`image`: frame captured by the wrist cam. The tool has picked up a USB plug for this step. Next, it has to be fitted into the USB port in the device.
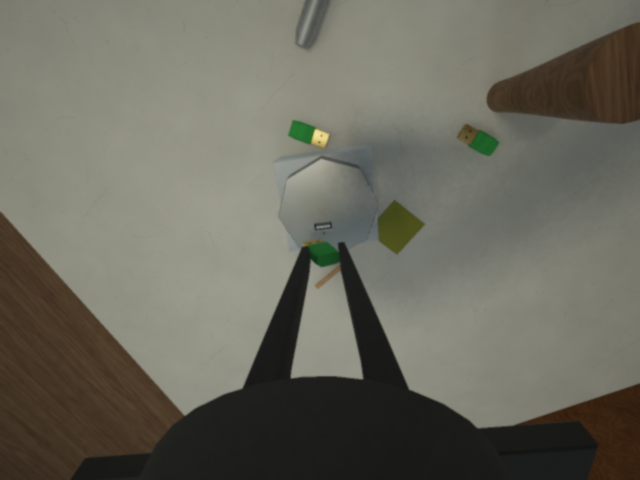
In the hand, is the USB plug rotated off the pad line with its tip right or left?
left

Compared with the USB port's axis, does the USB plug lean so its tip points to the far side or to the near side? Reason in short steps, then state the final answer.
Tip at x=311, y=243
30 mm back along its center line: x=328, y=258
If it were straight, that would be at x=309, y=263
The difference has a component of 4.5 px to the near side
At about 1.69 px/mm, that's 4.5 / 1.69 = 2.7 mm
Its rear end leans asin(2.7 / 30) = 5° that way, so its tip points to the far side
Answer: far side

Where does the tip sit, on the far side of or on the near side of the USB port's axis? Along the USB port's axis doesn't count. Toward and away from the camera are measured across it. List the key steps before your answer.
Tip at x=311, y=243, USB port at x=323, y=225
Gap along the axis ≈ 26.8 mm
Pushed straight in, it lands at x=313, y=229
Its miss has a component of 4.8 px to the far side
Scale that way ≈ 1.34 px/mm
Offset = 4.8 / 1.34 = 3.6 mm
Answer: far side

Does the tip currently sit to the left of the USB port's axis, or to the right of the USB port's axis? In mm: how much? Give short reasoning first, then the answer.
Tip at x=311, y=243, USB port at x=323, y=225
Gap along the axis ≈ 26.8 mm
Pushed straight in, it lands at x=313, y=229
Its miss has a component of 9.3 px left
Scale that way ≈ 1.41 px/mm
Offset = 9.3 / 1.41 = 6.6 mm
Answer: left, 6.6 mm

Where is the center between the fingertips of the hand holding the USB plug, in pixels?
x=324, y=252

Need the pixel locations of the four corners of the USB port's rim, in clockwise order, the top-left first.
x=313, y=223, x=331, y=221, x=332, y=228, x=314, y=230

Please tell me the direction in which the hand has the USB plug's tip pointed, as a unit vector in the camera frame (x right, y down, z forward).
[-0.32, -0.27, 0.91]

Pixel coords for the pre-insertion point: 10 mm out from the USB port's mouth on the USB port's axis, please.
x=322, y=230

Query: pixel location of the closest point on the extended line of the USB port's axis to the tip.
x=322, y=238
